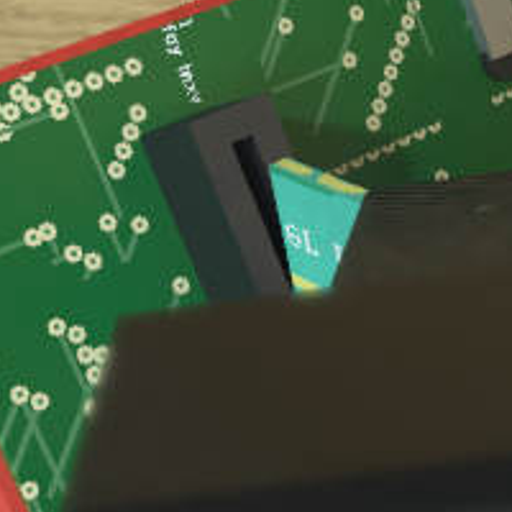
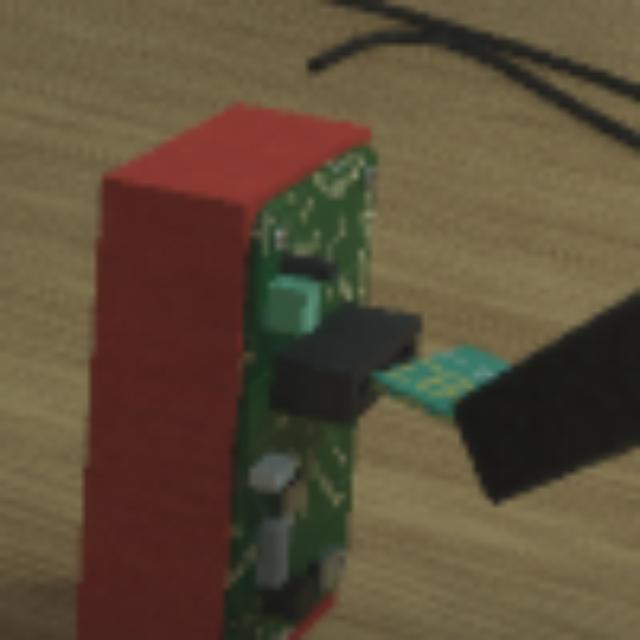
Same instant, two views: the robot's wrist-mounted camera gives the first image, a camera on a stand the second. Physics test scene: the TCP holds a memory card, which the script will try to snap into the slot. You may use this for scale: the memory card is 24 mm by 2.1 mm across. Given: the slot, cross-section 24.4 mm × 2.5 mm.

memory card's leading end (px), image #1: (299, 271)
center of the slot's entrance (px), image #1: (287, 250)
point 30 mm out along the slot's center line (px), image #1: (442, 242)
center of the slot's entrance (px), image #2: (386, 369)
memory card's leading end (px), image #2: (418, 365)
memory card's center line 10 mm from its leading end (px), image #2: (464, 386)
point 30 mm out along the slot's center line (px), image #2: (559, 404)
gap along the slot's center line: 6.0 mm
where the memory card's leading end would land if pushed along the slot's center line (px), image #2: (384, 358)
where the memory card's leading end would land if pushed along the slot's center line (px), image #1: (272, 272)
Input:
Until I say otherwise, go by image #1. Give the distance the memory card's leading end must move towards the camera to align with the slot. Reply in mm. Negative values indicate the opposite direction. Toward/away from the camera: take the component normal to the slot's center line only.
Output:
-1.7
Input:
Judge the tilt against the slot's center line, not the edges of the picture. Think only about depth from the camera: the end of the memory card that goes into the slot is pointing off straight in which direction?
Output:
Toward the camera
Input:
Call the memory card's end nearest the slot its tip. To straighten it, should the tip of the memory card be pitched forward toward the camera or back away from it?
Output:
The tip should be pitched back away from the camera.
